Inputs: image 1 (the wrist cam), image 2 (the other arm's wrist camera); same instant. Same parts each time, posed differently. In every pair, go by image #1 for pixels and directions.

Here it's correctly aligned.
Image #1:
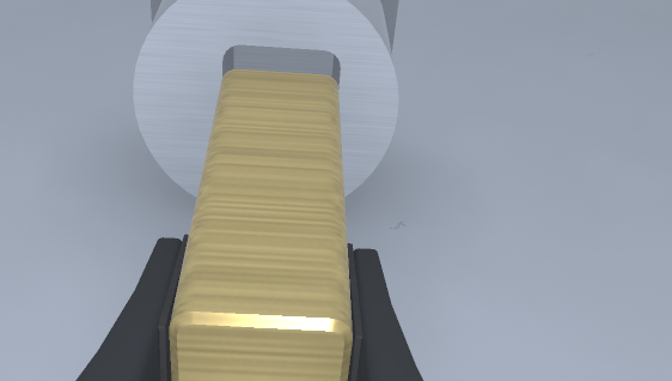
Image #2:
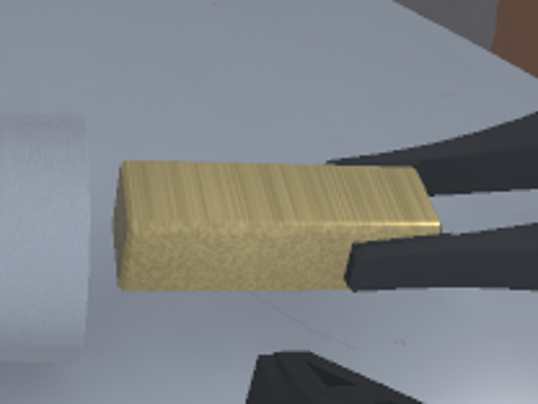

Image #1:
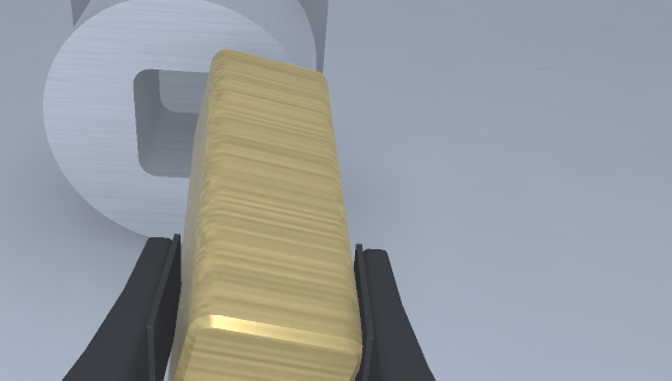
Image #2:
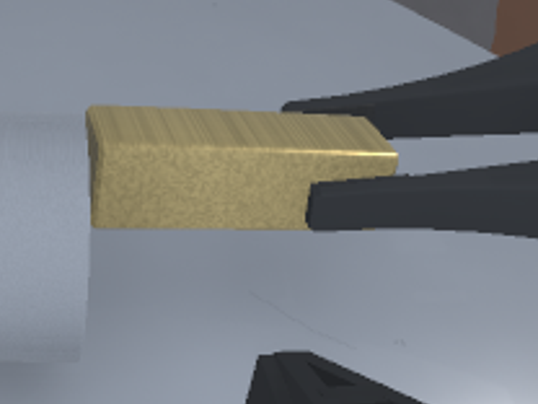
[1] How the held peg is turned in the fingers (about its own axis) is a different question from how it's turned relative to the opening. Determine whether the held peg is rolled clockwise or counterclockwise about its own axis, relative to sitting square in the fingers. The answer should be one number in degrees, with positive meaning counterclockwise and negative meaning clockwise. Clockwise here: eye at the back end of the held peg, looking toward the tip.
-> -13
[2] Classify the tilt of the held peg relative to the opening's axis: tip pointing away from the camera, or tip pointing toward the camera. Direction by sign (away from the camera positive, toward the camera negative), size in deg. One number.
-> -3
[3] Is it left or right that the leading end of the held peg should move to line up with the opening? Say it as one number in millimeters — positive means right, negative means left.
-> -13.1

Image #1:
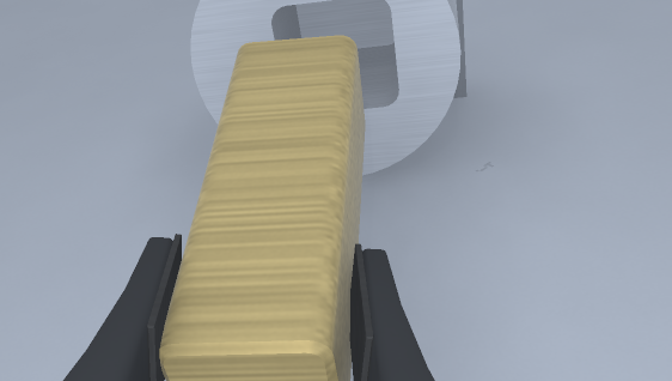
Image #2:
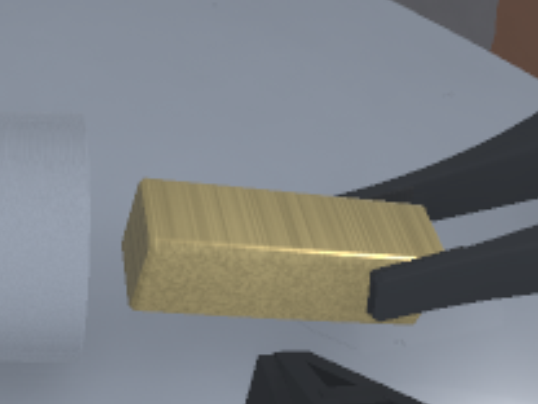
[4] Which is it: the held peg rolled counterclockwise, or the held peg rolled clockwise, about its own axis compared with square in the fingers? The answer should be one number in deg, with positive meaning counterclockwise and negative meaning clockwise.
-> 11
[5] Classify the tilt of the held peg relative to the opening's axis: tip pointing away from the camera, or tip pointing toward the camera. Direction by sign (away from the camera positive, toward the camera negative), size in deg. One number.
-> -5
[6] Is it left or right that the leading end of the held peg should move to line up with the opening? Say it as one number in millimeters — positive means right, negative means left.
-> 5.7

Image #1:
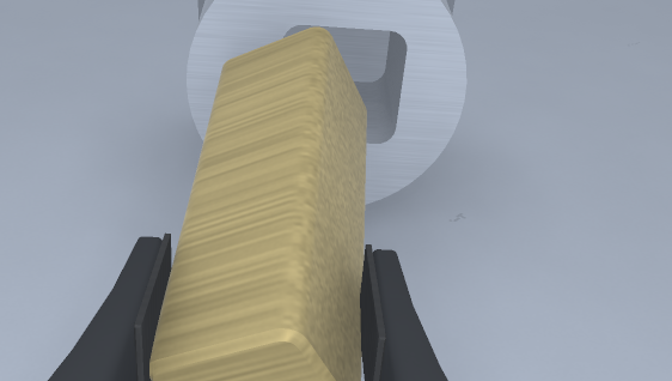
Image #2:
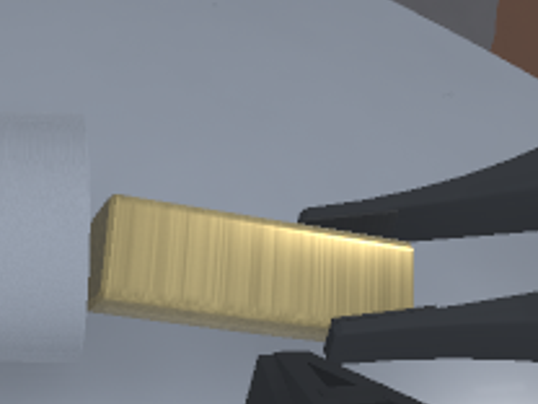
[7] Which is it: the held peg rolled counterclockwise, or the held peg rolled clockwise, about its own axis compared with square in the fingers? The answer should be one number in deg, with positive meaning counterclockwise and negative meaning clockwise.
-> 28
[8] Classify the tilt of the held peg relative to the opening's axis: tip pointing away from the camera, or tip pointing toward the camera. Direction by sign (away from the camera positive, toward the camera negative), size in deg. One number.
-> -8
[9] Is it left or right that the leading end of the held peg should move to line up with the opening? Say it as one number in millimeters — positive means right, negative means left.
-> 9.7

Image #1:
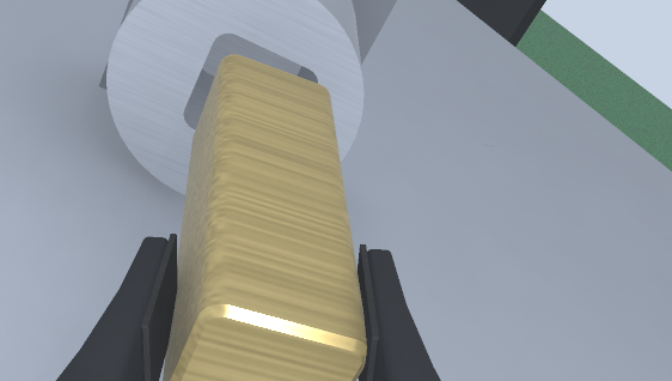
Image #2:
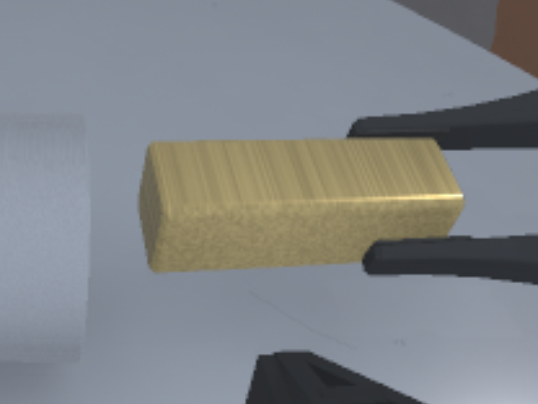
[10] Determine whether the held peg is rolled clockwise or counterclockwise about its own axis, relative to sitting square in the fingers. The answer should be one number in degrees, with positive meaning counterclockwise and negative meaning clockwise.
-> -19
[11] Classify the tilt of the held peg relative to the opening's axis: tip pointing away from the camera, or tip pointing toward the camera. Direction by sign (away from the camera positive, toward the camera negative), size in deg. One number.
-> -1
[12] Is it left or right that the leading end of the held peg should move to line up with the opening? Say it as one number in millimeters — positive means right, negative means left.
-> -2.9
